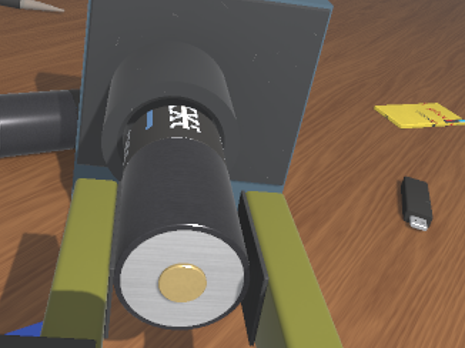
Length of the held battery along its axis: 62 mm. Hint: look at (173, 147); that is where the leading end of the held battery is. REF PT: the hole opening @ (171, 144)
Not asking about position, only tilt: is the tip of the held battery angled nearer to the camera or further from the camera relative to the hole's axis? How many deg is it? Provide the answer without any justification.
further, 1°
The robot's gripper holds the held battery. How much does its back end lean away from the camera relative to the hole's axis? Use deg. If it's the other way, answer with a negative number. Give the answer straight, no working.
-1
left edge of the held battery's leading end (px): (125, 150)
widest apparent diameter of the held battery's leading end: 96 px
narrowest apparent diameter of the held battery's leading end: 82 px
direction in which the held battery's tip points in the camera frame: [-0.03, -0.38, 0.92]
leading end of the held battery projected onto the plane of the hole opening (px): (172, 131)
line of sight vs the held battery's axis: 31°
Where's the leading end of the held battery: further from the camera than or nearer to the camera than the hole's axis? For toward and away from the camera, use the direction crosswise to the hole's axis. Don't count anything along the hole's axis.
nearer
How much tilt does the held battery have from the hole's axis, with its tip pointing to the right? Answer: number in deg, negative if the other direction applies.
0
